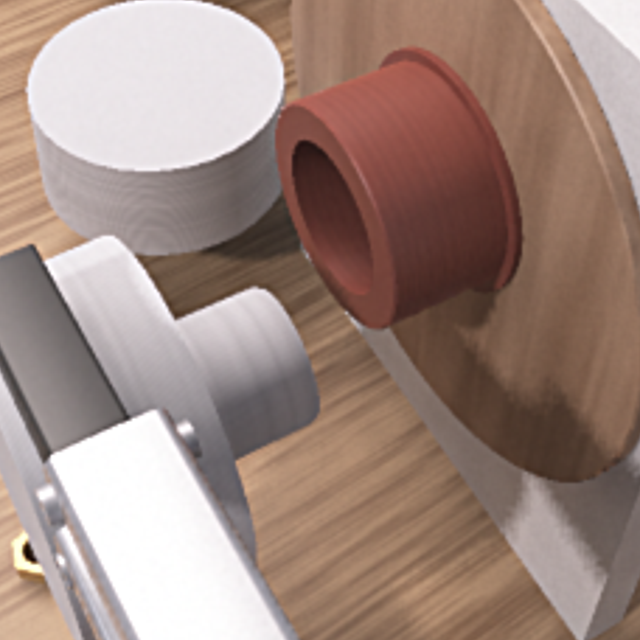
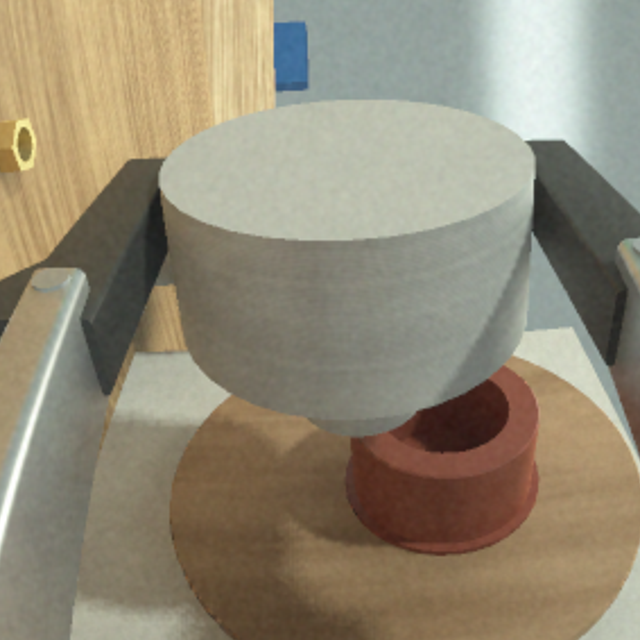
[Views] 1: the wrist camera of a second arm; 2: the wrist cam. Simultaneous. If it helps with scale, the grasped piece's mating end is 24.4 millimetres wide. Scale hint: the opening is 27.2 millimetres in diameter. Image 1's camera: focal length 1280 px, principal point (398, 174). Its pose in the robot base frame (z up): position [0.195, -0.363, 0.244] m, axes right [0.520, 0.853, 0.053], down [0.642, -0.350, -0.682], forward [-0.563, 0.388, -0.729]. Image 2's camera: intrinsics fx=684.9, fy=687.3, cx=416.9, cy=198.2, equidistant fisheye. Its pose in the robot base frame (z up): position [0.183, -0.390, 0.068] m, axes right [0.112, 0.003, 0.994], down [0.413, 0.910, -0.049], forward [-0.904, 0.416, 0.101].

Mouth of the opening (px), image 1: (331, 218)
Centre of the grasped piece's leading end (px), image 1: (285, 353)
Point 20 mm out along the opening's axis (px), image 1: (220, 264)
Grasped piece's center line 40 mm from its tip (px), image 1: (53, 459)
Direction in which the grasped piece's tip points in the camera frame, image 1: [0.85, -0.35, 0.39]
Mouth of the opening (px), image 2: (444, 406)
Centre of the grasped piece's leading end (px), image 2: (359, 392)
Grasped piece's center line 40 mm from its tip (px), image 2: (347, 193)
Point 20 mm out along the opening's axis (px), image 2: (446, 329)
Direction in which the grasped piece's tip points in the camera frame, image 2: [0.00, 0.91, 0.42]
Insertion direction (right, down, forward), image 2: [0.00, 0.91, 0.42]
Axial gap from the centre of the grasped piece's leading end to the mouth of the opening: 13.4 mm
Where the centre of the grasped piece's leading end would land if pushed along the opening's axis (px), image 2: (363, 444)
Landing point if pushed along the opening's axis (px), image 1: (356, 321)
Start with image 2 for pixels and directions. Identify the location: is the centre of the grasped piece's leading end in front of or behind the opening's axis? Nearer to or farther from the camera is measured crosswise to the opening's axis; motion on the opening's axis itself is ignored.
In front
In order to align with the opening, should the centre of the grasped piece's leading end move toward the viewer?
No
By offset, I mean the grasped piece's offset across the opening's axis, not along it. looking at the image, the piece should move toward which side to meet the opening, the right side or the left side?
the right side
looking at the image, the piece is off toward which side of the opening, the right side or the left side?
the left side
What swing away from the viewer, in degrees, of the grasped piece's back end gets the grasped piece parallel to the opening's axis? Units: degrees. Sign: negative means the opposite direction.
0
